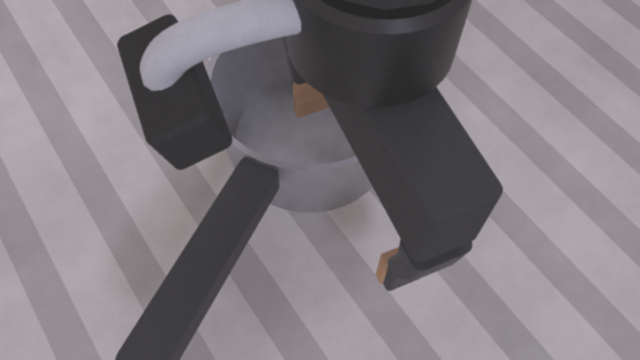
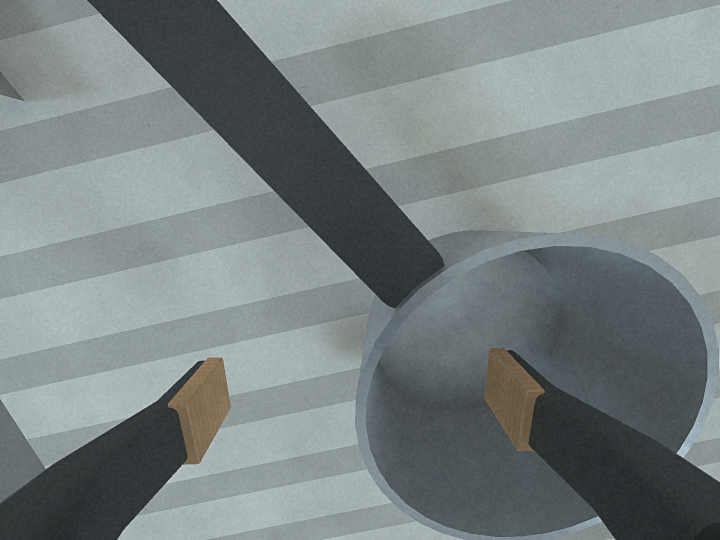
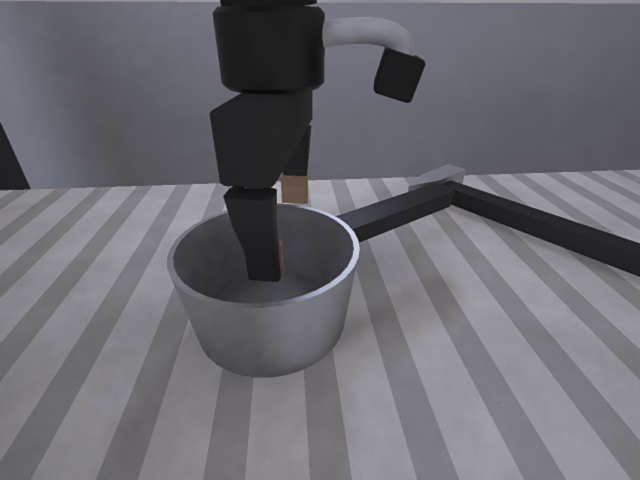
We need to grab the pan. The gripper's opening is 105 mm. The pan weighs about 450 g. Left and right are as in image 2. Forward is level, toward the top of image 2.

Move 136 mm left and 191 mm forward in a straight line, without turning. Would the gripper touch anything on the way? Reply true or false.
true
